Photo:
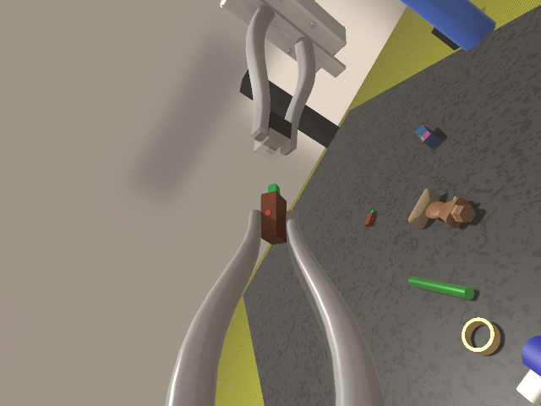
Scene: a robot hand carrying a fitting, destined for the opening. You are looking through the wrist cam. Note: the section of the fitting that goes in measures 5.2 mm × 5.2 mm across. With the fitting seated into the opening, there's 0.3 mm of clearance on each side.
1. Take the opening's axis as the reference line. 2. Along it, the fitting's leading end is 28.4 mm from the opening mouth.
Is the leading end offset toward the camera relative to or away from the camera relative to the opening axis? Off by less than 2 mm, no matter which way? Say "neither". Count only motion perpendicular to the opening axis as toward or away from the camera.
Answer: Toward

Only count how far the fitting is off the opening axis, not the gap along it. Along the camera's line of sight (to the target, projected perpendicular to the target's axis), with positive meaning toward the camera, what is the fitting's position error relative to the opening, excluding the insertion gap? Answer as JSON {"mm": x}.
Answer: {"mm": 4}

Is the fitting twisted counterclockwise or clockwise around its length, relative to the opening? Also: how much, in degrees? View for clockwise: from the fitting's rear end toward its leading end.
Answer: Can't tell exactly from this view: probably between 37° clockwise and 8° counterclockwise. I'd look again from closer, or from another side.

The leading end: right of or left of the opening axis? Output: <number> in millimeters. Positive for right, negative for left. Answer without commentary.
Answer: 3

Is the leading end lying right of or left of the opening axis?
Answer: Right

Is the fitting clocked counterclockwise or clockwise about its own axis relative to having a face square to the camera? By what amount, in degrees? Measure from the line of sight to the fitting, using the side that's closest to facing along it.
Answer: Unclear from this view: probably between 19° counterclockwise and 64° counterclockwise. I'd look again from closer, or from another side.

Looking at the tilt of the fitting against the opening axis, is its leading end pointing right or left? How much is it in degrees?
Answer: Left, 4°

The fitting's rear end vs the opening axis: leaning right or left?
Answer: Right

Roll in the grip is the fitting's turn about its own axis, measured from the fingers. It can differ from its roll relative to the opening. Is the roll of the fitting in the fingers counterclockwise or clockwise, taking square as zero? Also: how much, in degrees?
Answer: Hard to tell from this view: somewhere between 6° clockwise and 39° counterclockwise. I'd look again from closer, or from another side.

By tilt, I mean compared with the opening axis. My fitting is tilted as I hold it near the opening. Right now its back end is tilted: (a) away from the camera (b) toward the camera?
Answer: a

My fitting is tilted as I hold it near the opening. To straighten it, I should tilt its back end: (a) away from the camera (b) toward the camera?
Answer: b

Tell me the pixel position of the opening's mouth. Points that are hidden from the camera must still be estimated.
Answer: (271, 151)

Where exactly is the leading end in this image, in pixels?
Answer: (274, 185)

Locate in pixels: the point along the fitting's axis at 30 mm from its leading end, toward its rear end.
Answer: (273, 234)

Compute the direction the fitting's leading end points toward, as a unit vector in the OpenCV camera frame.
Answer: [0.01, -0.91, 0.42]

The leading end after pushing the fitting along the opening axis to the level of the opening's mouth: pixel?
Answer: (277, 147)
